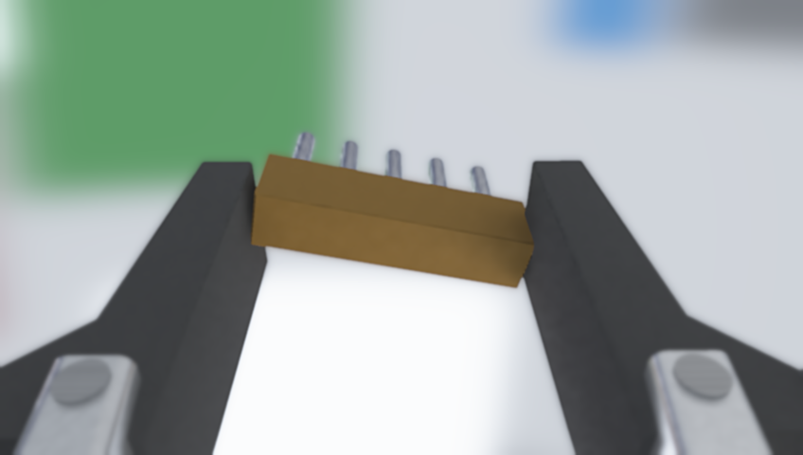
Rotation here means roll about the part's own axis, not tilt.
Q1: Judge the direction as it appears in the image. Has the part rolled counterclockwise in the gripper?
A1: No
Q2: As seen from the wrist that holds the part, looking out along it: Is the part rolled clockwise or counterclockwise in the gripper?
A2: Clockwise
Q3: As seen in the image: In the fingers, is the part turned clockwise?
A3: Yes
